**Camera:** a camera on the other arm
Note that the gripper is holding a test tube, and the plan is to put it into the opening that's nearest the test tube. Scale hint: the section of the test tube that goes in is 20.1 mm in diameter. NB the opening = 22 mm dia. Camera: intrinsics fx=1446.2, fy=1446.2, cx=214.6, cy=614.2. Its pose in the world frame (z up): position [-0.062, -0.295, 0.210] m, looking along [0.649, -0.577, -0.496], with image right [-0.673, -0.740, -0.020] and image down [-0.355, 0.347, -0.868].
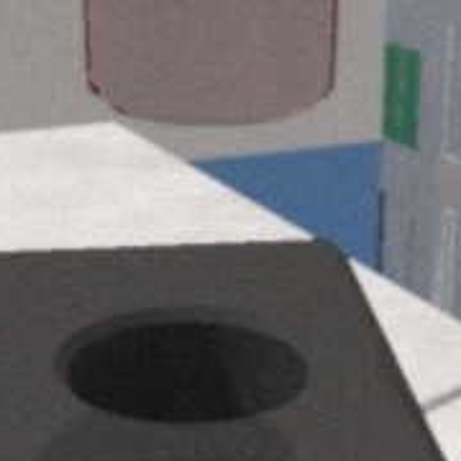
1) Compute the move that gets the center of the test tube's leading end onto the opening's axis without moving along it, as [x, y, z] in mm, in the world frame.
[1.3, 1.6, 0.0]
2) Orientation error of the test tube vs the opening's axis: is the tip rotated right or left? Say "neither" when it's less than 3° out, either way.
neither
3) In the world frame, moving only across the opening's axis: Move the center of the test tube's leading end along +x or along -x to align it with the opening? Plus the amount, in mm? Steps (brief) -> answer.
Move right ≈ -2.1 mm, along [-0.66, -0.75, -0.02]
Move to the far side ≈ -0.1 mm, along [0.74, -0.66, 0.10]
x: -2.1 × -0.66 + -0.1 × 0.74 = 1.3 mm
Answer: 1.3 mm +x
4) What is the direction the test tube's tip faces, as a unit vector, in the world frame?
[0.09, -0.05, -0.99]
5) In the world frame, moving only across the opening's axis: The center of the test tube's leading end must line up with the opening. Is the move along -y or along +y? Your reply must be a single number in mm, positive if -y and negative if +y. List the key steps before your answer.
Move right ≈ -2.1 mm, along [-0.66, -0.75, -0.02]
Move to the far side ≈ -0.1 mm, along [0.74, -0.66, 0.10]
y: -2.1 × -0.75 + -0.1 × -0.66 = 1.6 mm
Answer: -1.6
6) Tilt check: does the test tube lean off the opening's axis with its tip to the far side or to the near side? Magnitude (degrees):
0°
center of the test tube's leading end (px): (210, 92)
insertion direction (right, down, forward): [0.00, 0.81, 0.58]
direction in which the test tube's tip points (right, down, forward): [-0.01, 0.81, 0.58]
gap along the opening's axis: 23.5 mm
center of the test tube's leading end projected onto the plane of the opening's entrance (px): (210, 359)
